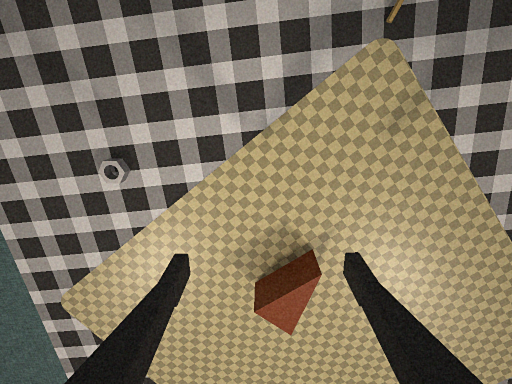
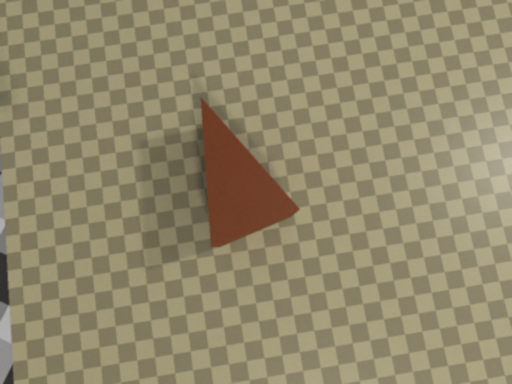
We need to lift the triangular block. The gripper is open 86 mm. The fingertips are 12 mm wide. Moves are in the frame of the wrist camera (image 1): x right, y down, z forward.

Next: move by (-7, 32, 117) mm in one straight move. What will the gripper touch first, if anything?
The triangular block

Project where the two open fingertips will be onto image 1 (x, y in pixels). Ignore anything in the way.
(211, 263) and (297, 263)

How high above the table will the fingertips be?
-9 mm
